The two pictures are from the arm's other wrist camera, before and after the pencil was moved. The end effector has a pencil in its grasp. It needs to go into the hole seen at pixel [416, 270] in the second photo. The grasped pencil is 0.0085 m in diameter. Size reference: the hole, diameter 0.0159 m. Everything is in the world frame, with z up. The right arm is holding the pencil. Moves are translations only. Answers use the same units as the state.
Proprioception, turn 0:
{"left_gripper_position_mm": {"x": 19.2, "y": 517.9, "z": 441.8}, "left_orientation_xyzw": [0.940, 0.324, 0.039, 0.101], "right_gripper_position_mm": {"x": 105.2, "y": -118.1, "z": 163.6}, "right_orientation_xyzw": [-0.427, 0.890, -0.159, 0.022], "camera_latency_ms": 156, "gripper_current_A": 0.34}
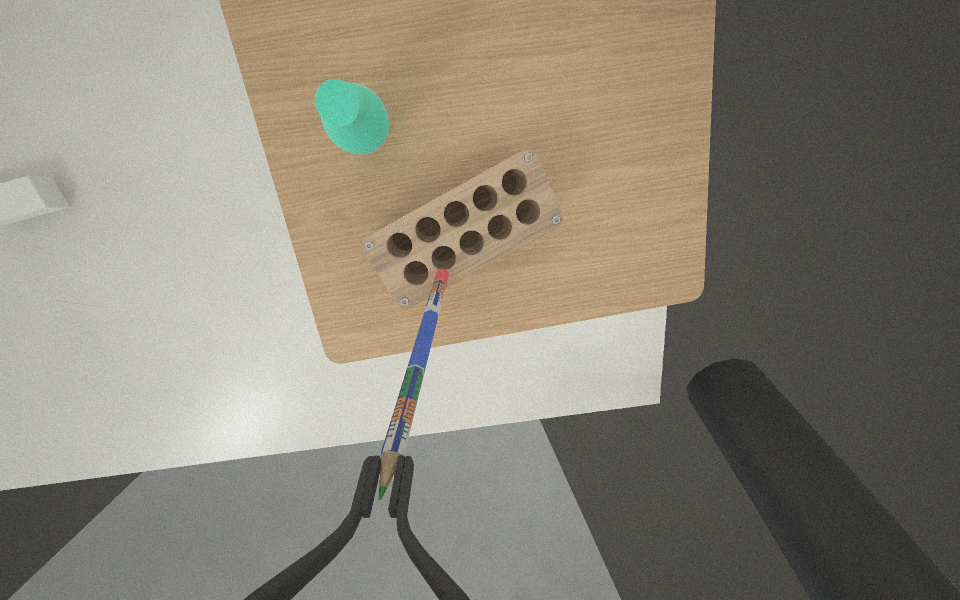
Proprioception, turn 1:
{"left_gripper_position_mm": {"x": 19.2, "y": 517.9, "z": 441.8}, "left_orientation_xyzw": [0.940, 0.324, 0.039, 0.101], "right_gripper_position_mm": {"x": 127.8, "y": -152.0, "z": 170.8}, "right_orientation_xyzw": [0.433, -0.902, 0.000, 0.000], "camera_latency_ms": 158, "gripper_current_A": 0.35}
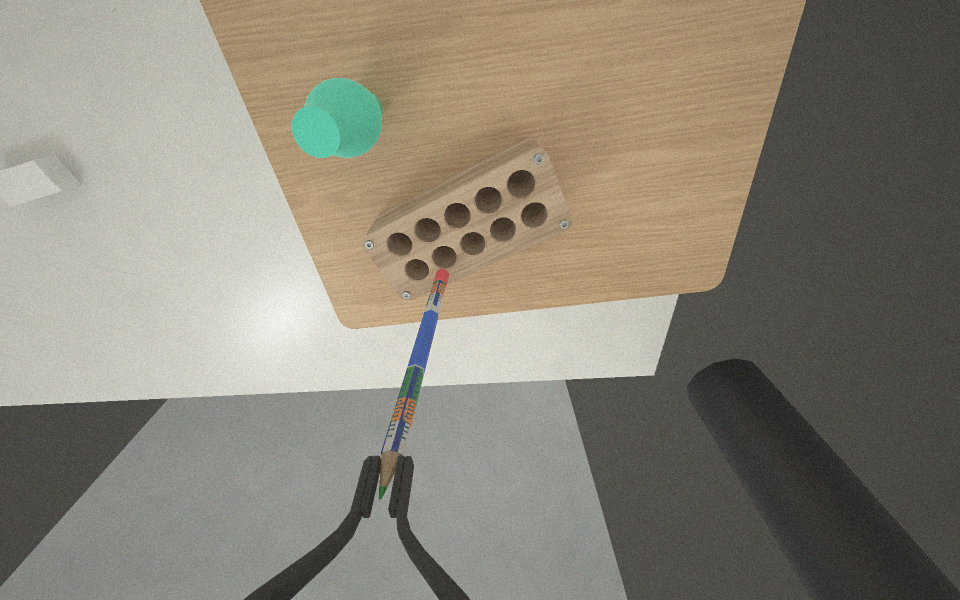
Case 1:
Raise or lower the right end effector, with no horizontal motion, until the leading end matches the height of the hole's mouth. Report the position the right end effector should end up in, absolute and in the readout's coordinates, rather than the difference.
{"x": 127.8, "y": -152.0, "z": 166.4}

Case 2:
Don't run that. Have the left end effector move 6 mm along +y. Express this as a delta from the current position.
{"x": 0.0, "y": 6.0, "z": 0.0}

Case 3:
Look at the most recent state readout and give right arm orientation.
[0.433, -0.902, 0.000, 0.000]
